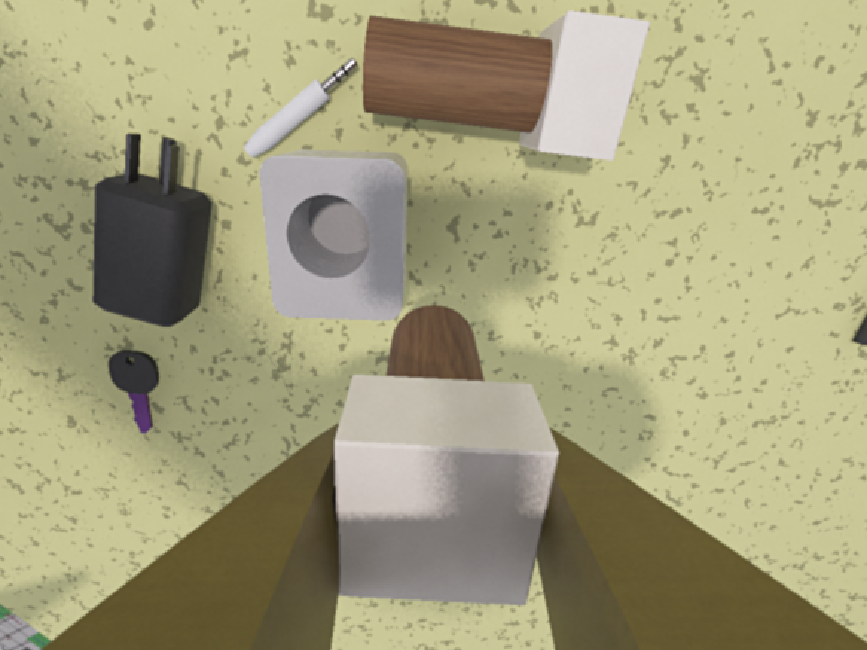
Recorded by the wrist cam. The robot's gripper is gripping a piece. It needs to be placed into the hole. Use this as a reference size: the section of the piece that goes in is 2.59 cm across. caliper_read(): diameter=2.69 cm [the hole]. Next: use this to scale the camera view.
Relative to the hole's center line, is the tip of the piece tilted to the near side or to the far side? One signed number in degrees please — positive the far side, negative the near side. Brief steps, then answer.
If it were straight, the piece would be seen about 25° from end-on
It's seen about 25° from end-on
Its back end leans 25 - 25 = 0°
So: 0
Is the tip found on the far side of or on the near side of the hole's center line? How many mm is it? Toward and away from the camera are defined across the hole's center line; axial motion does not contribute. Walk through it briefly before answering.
Tip at (433, 344), hole at (328, 237)
Gap along the axis ≈ 19.6 mm
Pushed straight in, it lands at (432, 321)
Its miss has a component of 51.9 px to the far side
Scale that way ≈ 2.89 px/mm
Offset = 51.9 / 2.89 = 18.0 mm
So: 18.0 mm to the far side
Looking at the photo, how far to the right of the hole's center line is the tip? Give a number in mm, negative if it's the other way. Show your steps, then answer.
Tip at (433, 344), hole at (328, 237)
Gap along the axis ≈ 19.6 mm
Pushed straight in, it lands at (432, 321)
Its miss has a component of 121.9 px right
Scale that way ≈ 3.03 px/mm
Offset = 121.9 / 3.03 = 40.2 mm
So: 40.2
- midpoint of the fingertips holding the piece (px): (435, 440)
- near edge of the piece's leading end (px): (445, 306)
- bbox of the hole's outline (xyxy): [286, 194, 370, 278]
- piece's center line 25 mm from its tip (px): (434, 384)
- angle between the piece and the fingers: 0 degrees
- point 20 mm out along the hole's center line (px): (315, 253)
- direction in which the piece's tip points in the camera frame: [0.02, -0.43, 0.90]
